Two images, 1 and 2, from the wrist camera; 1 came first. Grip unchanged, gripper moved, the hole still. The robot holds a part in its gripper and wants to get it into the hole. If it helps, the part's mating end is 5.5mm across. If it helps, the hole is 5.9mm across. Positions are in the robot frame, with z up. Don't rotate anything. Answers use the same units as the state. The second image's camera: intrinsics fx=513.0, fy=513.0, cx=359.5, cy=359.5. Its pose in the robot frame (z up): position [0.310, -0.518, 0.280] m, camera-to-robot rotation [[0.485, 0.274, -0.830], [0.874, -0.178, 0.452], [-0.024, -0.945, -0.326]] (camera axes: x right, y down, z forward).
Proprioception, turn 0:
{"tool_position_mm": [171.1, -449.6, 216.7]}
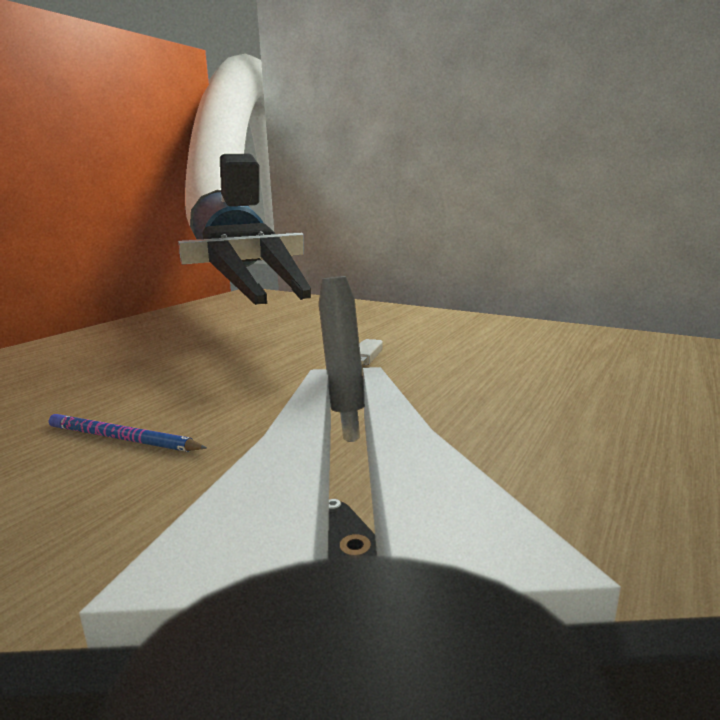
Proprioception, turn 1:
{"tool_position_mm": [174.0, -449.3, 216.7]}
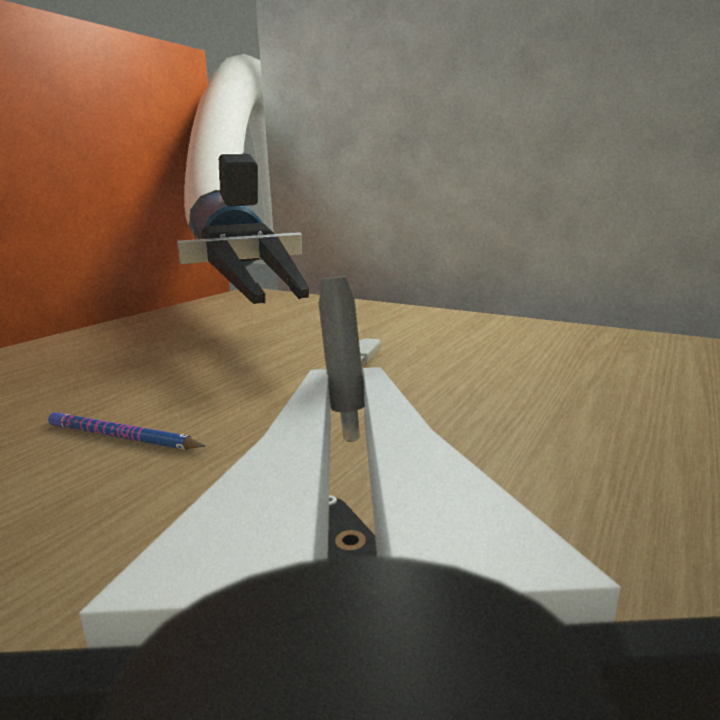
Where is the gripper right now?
[174.0, -449.3, 216.7]
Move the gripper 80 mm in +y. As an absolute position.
[174.0, -369.3, 216.7]
